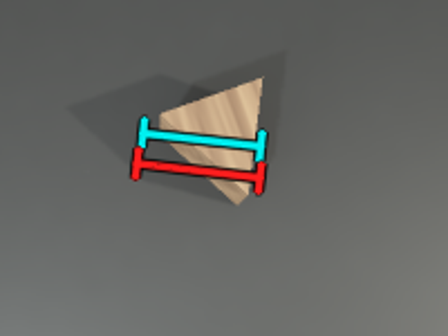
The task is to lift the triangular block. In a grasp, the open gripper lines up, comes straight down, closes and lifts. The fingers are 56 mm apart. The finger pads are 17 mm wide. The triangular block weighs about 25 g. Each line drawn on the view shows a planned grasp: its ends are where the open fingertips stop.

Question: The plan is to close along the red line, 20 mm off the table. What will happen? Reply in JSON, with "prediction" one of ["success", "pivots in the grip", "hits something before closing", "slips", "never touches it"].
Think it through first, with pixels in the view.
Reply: Open fingertips: (137, 163) and (259, 177)
Way in: clear.
The fingers overlap it by 20 mm from their tips.
They meet a corner or a slope.
That's too steep for friction to hold.
Answer: {"prediction": "slips"}
